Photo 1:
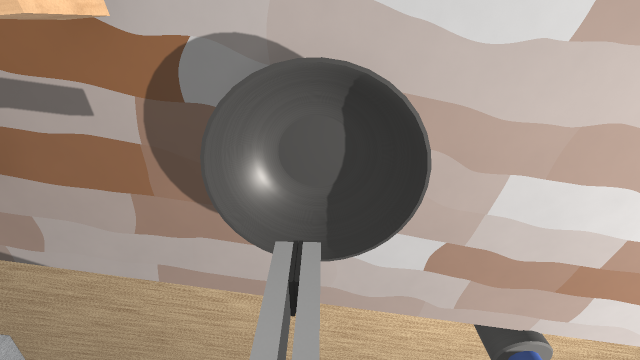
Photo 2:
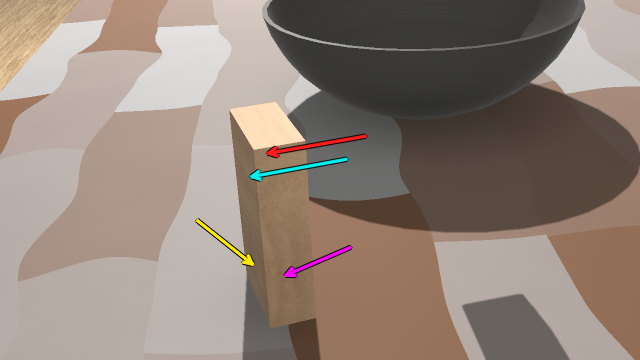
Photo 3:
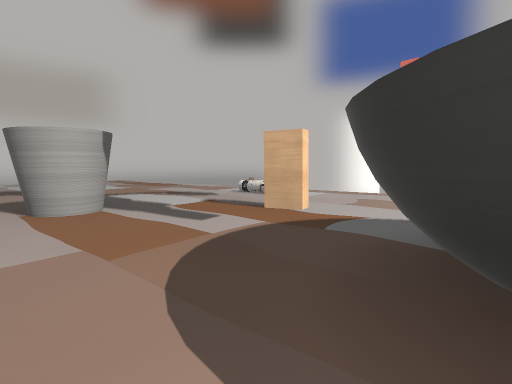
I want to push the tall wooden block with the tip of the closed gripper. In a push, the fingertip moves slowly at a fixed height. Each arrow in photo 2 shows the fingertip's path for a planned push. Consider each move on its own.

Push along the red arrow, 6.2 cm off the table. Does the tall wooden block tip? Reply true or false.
true

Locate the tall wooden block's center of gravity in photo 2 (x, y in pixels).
[272, 214]

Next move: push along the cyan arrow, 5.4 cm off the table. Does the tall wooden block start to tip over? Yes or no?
Yes
